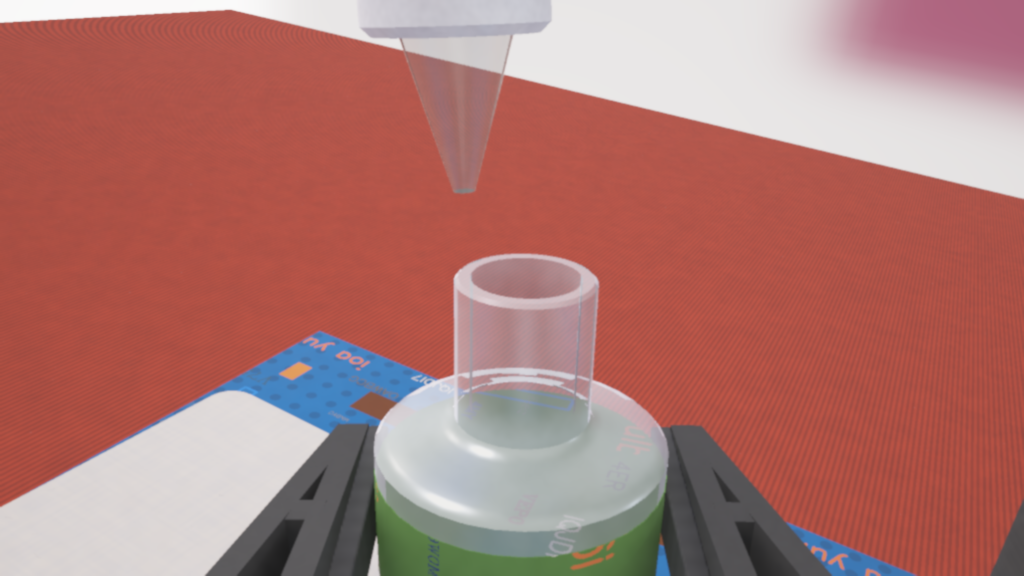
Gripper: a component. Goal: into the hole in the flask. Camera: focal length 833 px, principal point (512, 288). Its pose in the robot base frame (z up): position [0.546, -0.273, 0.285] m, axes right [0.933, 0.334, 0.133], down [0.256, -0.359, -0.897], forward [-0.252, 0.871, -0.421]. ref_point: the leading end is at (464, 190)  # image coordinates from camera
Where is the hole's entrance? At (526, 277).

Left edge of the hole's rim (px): (470, 276)
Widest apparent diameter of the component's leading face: 22 px
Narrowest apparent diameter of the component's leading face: 5 px
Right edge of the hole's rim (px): (582, 278)
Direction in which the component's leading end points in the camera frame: [0.03, 0.95, 0.32]
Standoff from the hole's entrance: 8.9 mm
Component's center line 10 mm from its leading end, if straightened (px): (464, 91)
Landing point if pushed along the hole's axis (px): (464, 272)
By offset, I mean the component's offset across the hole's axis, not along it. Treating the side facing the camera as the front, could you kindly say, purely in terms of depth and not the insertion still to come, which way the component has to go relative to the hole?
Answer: Toward the front
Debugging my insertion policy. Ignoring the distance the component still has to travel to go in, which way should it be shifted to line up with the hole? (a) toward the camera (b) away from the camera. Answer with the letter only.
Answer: a
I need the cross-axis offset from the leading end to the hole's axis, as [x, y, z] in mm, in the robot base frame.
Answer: [6.5, 1.3, 0.8]
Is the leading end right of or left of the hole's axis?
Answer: Left
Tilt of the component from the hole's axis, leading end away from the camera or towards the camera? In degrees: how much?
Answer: 3° towards
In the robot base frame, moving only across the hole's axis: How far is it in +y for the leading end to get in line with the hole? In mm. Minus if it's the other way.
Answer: 1.3
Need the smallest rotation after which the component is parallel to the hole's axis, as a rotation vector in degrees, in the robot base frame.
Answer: [2, 4, 0]
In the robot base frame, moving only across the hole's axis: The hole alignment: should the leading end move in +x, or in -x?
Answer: +x
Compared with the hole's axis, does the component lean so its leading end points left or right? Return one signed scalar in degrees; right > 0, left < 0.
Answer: 3
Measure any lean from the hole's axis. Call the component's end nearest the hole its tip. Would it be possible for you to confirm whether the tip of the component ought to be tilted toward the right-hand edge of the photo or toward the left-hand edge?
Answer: It ought to be tilted toward the left-hand edge.
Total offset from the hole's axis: 6.7 mm
